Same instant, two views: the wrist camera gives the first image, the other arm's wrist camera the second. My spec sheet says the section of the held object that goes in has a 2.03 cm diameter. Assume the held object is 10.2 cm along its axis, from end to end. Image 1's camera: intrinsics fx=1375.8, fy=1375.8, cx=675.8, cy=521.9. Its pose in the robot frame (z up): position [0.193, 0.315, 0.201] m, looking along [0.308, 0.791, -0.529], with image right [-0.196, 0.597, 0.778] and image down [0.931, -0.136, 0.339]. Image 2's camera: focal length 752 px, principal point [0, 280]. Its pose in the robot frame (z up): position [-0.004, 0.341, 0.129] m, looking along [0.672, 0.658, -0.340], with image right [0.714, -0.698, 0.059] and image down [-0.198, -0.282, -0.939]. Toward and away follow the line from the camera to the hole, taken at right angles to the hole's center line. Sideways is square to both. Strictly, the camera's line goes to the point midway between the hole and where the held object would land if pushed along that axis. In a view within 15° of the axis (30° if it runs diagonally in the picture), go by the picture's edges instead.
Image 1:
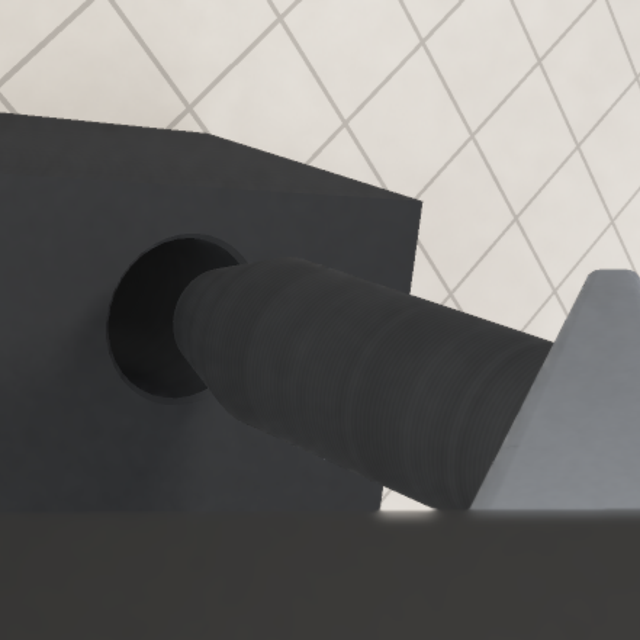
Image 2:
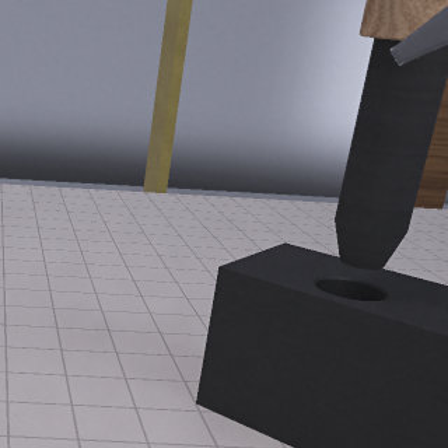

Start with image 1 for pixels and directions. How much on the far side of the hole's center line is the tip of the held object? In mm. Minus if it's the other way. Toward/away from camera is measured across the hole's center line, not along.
-3.3
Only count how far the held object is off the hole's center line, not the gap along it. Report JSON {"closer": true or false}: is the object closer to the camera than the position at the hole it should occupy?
{"closer": true}
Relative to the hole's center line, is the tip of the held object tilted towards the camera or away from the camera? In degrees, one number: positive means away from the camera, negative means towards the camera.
1
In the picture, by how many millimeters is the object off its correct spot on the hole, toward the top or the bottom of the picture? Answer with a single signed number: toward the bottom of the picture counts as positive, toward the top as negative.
-1.7 mm
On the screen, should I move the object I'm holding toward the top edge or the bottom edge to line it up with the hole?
bottom
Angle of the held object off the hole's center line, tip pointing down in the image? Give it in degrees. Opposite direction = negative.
1
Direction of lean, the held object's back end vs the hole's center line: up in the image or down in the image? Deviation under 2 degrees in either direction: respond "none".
none
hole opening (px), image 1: [187, 321]
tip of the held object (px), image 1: [219, 319]
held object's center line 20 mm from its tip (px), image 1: [324, 361]
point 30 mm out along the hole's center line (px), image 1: [341, 389]
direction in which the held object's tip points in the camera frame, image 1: [-0.78, -0.31, 0.55]
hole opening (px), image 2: [350, 288]
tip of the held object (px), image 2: [361, 262]
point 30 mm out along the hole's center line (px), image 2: [371, 195]
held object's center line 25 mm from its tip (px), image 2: [380, 183]
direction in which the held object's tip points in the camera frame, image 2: [-0.05, 0.93, 0.37]
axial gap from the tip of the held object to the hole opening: 9.7 mm
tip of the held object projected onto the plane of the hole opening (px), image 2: [354, 292]
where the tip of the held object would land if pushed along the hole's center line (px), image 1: [172, 299]
